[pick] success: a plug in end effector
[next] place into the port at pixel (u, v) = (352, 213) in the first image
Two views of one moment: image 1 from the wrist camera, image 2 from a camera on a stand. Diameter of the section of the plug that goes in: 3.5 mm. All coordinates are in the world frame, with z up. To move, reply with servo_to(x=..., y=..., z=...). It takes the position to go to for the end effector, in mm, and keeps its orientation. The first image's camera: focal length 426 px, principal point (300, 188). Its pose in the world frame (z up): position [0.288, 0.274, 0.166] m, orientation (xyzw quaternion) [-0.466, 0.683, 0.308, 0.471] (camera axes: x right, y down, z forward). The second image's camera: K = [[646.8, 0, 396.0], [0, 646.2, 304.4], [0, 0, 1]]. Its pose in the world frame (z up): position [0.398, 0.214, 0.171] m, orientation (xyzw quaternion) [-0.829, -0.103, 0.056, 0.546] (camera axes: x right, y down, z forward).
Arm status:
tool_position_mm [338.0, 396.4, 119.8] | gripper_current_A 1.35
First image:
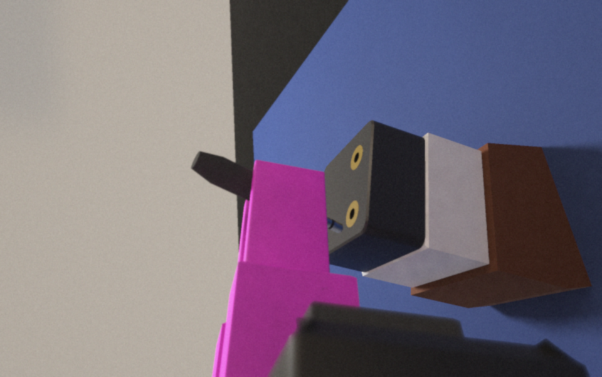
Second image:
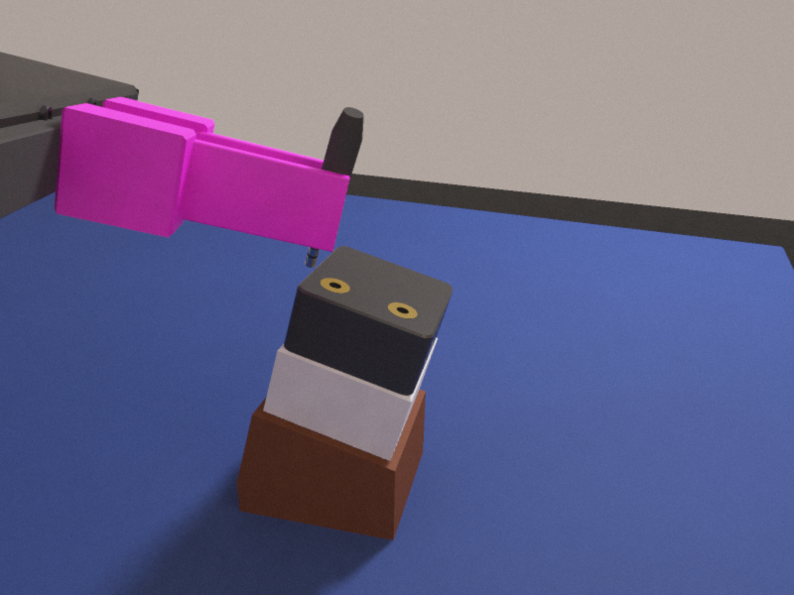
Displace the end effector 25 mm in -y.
servo_to(x=338.0, y=371.4, z=119.8)

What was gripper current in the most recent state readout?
1.35 A
